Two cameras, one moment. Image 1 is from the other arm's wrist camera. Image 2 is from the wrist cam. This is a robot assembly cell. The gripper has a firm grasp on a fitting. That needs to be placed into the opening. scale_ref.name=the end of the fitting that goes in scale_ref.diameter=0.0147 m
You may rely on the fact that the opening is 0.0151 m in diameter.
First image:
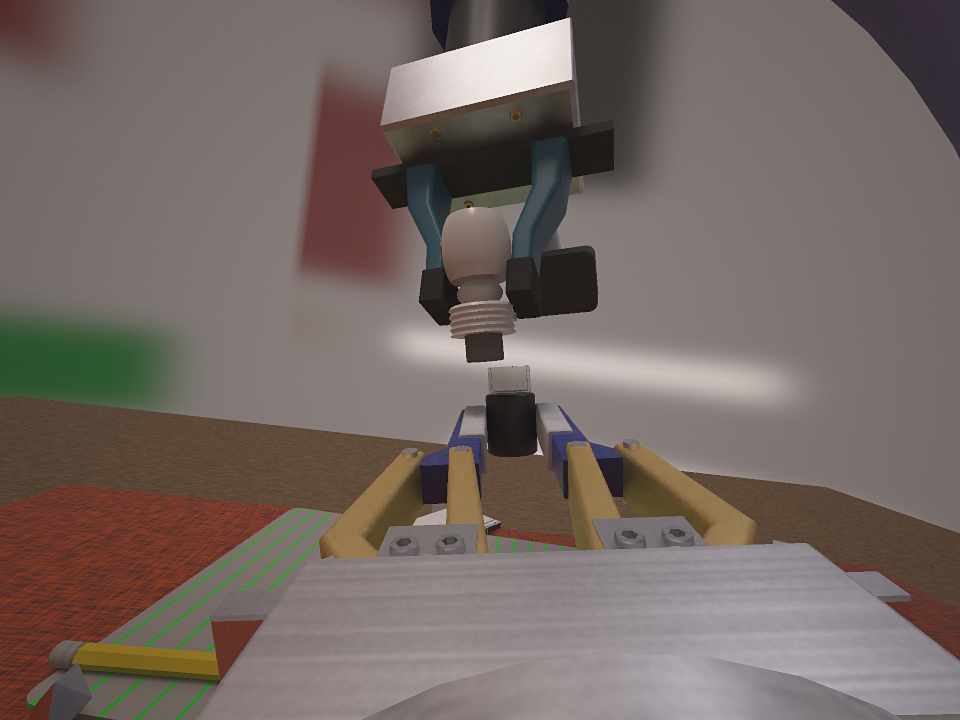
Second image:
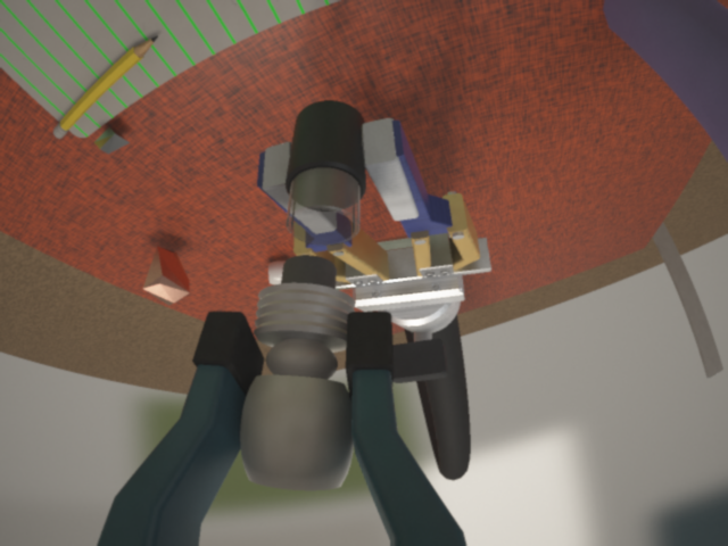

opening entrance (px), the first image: (508, 366)
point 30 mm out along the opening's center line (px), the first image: (504, 295)
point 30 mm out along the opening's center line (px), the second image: (317, 354)
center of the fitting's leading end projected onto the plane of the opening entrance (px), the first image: (485, 367)
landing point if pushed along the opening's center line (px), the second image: (310, 259)
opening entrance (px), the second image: (322, 228)
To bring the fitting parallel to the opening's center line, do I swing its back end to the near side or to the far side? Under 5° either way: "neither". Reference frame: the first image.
neither
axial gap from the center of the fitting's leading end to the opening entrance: 2 mm
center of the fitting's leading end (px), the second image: (310, 266)
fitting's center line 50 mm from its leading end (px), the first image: (475, 234)
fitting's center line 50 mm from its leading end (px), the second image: (296, 456)
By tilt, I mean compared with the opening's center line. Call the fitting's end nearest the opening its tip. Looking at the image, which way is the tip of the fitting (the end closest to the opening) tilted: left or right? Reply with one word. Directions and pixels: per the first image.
right
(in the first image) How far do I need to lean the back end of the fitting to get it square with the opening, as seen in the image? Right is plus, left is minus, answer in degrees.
2°
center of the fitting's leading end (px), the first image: (485, 361)
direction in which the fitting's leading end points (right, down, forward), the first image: [0.08, 1.00, -0.04]
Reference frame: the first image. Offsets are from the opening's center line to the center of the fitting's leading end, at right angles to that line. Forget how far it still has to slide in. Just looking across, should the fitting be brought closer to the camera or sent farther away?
farther away
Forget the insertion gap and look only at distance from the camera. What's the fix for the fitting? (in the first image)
Move it away from the camera.
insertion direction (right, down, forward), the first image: [0.05, 1.00, -0.03]
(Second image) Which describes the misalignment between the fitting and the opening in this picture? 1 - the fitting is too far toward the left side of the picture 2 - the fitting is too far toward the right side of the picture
1
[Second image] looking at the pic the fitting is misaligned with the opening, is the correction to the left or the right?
to the right
